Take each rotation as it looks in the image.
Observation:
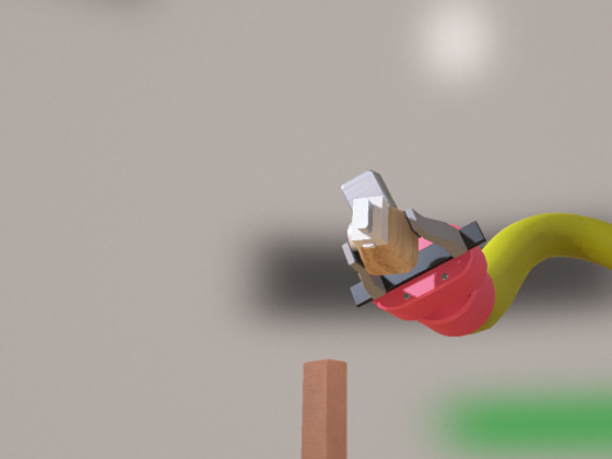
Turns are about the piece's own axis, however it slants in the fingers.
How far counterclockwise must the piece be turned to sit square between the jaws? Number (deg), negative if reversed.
22.6

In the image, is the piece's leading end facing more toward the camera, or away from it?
Toward
